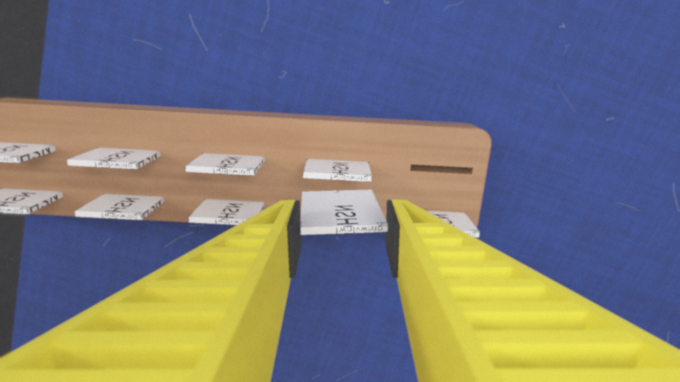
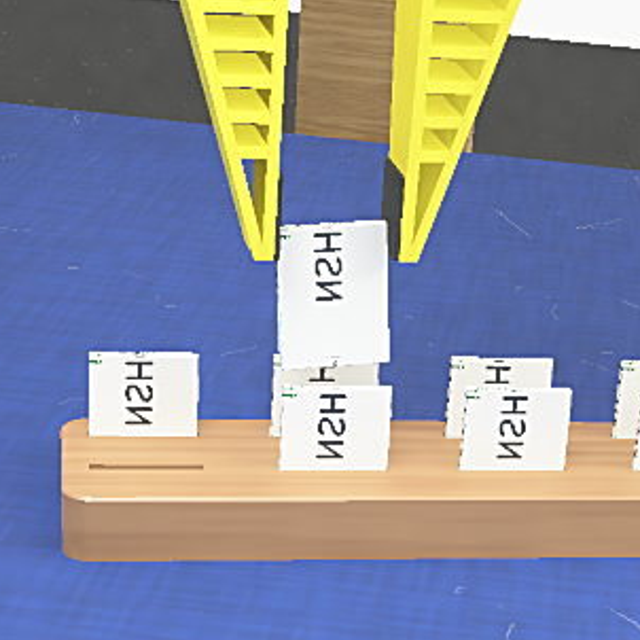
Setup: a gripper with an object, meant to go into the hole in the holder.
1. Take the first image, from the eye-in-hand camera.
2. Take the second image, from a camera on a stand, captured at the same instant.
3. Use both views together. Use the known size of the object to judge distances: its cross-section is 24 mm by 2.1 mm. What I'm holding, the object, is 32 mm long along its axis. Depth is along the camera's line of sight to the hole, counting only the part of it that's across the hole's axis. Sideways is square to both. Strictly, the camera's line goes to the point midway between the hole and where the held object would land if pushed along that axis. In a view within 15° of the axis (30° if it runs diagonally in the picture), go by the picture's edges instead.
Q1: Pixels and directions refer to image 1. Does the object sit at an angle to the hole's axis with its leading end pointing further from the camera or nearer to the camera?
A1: Nearer

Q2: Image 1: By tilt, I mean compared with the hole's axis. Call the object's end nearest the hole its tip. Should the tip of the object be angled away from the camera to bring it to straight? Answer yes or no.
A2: yes

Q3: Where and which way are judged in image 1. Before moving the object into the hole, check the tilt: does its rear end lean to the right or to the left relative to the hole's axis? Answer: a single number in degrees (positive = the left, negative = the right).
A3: -4

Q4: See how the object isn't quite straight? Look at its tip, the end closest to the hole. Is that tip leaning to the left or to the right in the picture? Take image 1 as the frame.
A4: Left

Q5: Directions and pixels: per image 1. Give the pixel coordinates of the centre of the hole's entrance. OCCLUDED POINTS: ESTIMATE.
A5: (441, 169)

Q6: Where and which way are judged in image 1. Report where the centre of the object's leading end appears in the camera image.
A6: (337, 193)

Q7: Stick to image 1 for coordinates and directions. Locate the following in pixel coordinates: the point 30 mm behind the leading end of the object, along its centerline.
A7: (343, 227)

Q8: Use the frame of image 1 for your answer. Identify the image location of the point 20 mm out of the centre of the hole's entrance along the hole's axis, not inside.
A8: (454, 183)

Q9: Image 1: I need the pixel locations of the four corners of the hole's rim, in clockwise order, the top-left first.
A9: (410, 164), (473, 167), (472, 174), (410, 171)

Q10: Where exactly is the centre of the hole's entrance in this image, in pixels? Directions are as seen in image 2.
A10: (146, 467)

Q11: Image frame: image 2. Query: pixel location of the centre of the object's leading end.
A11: (334, 364)

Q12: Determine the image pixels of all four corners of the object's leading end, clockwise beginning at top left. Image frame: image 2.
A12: (279, 367), (386, 359), (388, 362), (281, 370)

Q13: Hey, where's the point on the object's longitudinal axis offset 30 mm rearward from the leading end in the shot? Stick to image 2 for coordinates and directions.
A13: (331, 233)

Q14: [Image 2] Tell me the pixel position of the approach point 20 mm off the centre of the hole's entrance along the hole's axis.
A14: (148, 381)

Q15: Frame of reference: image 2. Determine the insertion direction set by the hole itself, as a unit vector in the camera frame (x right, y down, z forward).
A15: [-0.09, 0.90, 0.43]

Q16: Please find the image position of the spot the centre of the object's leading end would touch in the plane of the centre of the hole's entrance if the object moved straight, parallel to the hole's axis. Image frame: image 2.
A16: (329, 458)

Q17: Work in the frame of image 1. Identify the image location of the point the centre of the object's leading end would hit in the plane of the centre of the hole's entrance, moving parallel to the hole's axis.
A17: (337, 175)

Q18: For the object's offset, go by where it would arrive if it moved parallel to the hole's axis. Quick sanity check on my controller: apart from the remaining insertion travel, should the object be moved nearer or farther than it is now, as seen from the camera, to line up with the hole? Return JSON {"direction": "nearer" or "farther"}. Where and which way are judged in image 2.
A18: {"direction": "nearer"}

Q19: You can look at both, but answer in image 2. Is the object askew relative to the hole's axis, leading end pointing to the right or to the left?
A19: Right

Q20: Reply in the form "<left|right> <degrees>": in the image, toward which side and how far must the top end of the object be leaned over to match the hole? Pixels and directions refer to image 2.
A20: right 4
